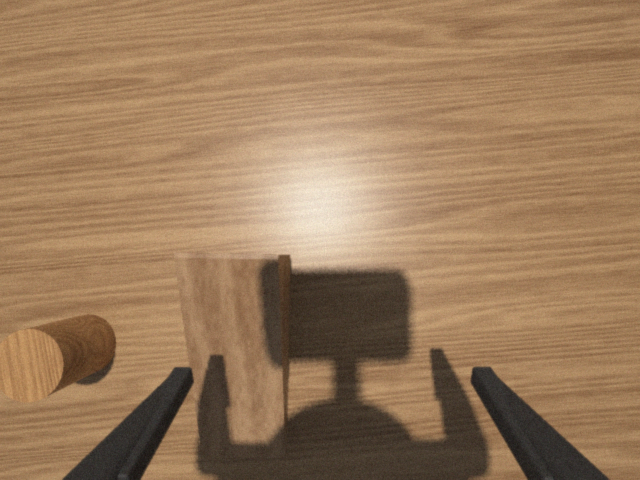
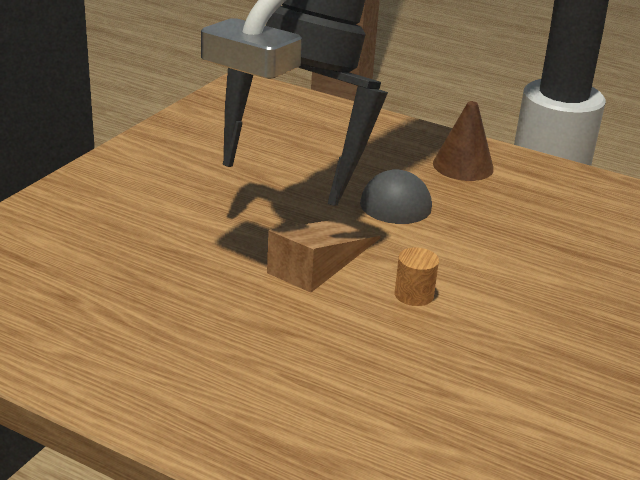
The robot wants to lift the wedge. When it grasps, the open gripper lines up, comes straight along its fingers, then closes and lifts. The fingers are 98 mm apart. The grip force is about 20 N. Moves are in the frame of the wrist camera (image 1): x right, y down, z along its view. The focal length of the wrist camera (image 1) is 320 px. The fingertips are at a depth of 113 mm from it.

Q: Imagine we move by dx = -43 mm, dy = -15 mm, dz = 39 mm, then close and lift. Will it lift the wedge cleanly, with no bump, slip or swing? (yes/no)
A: yes

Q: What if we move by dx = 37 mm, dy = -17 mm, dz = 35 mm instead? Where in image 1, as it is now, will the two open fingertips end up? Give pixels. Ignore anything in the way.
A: (301, 305) and (514, 304)

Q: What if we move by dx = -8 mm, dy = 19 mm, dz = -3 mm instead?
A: (168, 431) and (452, 433)
